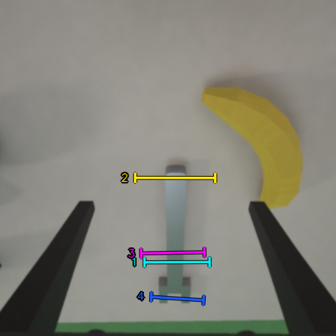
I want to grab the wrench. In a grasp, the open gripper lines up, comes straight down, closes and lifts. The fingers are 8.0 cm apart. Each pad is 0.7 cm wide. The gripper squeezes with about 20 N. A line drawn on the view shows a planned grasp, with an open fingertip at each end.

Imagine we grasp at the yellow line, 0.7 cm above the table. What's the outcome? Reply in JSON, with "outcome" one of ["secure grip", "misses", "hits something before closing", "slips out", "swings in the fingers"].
{"outcome": "swings in the fingers"}
